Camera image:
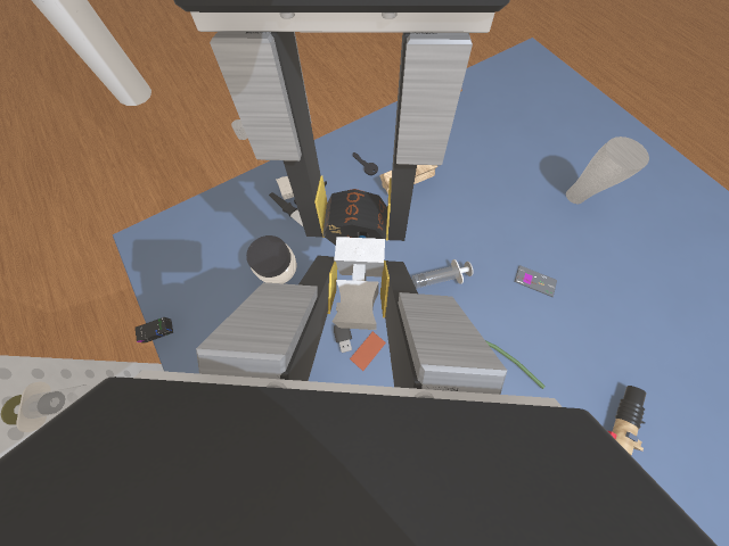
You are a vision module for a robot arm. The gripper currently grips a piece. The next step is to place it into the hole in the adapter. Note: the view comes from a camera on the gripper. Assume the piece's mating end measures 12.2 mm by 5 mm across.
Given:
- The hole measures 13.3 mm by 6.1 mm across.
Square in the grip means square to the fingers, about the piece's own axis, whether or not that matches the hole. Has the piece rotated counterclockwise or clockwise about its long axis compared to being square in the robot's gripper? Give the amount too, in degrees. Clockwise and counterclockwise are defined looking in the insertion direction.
Hard to tell from this view: somewhere between 2° clockwise and 27° counterclockwise. A closer look or another angle would help.
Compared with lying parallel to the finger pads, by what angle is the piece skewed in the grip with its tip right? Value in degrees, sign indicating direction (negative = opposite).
0
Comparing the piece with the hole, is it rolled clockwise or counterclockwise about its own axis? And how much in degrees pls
Can't tell exactly from this view: somewhere between 11° clockwise and 17° counterclockwise. I'd look again from closer, or from another side.
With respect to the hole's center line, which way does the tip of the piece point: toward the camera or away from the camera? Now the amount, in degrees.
0°
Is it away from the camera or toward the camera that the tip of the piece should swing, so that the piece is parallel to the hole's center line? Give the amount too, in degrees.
0°
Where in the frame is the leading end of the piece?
[362, 239]
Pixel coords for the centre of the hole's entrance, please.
[362, 236]
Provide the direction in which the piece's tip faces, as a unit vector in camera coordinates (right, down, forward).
[0.07, -0.95, 0.30]
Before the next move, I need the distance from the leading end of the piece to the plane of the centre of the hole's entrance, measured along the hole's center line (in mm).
2.3 mm
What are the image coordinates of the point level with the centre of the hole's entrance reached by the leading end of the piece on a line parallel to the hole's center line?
[362, 236]
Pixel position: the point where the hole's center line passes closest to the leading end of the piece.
[362, 239]
